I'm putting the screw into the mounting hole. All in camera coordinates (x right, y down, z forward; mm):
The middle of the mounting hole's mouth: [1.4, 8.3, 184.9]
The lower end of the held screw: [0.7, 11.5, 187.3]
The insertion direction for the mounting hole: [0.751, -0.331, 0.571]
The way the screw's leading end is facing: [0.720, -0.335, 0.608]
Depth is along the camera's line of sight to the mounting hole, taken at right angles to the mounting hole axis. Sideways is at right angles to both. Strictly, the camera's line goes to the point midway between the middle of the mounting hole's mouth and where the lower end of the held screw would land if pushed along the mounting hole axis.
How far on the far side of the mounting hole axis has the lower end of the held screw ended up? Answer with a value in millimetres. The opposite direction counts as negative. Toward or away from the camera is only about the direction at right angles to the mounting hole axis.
3
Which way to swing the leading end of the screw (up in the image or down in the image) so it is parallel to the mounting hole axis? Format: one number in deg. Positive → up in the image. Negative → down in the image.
-1
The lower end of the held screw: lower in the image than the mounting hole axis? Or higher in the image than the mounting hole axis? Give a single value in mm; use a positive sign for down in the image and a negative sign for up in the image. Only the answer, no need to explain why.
2
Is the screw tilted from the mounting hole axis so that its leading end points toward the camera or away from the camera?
Away
